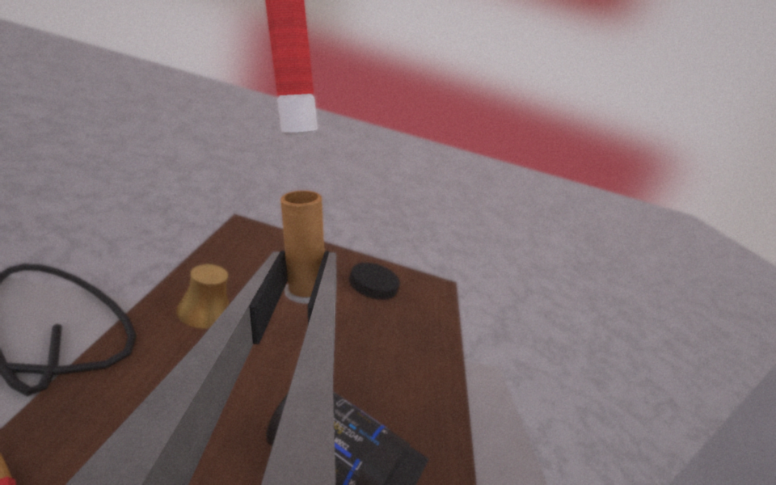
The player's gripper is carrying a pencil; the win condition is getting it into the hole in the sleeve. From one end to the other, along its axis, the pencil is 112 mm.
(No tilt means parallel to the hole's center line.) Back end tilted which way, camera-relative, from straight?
Away from the camera.
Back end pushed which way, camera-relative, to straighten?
Toward the camera.
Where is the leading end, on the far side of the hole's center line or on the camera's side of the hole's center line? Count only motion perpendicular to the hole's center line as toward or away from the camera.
Camera's side
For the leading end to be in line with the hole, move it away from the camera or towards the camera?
Away
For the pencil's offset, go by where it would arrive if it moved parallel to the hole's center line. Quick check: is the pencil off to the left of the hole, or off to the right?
It's off to the right.
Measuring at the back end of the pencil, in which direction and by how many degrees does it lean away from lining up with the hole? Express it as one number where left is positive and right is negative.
+3°
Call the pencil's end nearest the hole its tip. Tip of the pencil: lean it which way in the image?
Left
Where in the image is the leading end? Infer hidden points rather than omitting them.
x=300, y=133
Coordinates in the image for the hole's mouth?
x=301, y=197
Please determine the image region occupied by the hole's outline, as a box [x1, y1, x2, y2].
[284, 191, 317, 203]
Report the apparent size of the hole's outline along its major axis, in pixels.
34 px
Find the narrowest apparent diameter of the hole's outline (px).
12 px
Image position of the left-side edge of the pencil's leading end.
x=285, y=134
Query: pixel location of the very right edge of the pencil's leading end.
x=314, y=132
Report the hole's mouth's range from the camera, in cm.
15.8 cm
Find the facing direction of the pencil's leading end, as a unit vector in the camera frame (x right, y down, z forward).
[0.05, 0.94, 0.33]
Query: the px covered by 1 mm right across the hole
2.9
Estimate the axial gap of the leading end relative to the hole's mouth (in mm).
24.5 mm
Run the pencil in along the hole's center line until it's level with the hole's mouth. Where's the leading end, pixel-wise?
x=304, y=208
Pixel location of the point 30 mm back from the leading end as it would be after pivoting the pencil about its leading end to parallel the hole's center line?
x=292, y=22
